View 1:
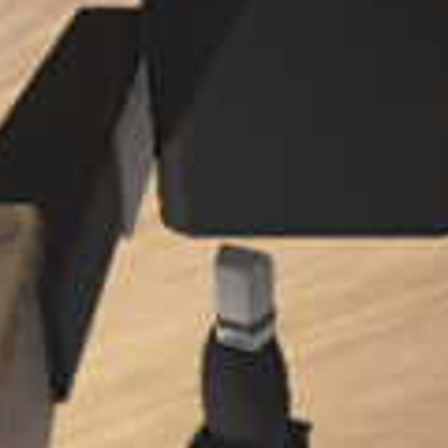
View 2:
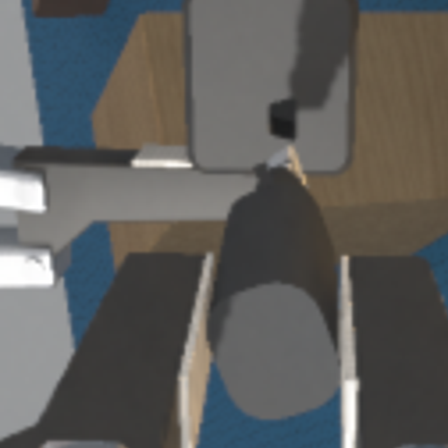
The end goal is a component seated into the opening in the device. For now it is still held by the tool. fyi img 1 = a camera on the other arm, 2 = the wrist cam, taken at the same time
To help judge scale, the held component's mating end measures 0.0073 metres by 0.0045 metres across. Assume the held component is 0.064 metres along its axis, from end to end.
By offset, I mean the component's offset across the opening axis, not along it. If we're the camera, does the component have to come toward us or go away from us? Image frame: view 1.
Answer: toward us
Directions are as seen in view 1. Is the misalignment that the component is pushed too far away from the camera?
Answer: Yes
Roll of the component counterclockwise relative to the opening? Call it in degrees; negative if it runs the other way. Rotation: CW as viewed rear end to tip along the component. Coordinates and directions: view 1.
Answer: 20
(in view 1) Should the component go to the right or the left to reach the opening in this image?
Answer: The right
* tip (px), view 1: (239, 256)
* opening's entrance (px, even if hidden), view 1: (267, 158)
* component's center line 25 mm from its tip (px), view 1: (246, 412)
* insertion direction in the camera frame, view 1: [0.01, -0.87, -0.49]
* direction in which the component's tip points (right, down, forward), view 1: [0.02, -0.87, -0.49]
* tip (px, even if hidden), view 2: (286, 168)
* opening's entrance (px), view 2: (282, 119)
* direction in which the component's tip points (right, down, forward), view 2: [-0.01, -0.42, 0.91]
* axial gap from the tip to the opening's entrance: 14.4 mm
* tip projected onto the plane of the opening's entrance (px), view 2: (288, 142)
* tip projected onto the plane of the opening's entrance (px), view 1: (233, 153)
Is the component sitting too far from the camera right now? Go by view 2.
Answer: Yes
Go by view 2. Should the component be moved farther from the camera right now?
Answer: No
